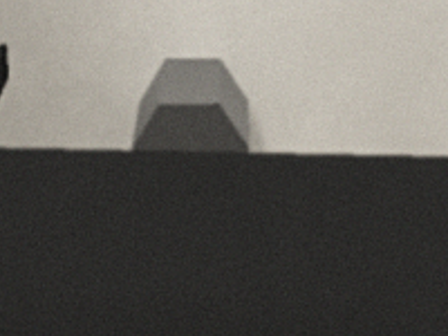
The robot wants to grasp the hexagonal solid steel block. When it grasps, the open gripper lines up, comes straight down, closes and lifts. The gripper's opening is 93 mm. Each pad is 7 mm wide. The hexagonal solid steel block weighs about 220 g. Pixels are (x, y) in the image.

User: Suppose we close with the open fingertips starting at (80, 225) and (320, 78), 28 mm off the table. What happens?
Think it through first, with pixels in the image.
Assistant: Way in: clear.
The fingers overlap it by 4 mm from their tips.
Width at the pads: 31 mm
Once gripped, the pads press on it about 5° from head-on.
Weight: about 220 g
Center of mass: (192, 124), 4 mm horizontally from the middle of where it's gripped
The pads can hold that.
Answer: It's held firmly, and lifts cleanly.
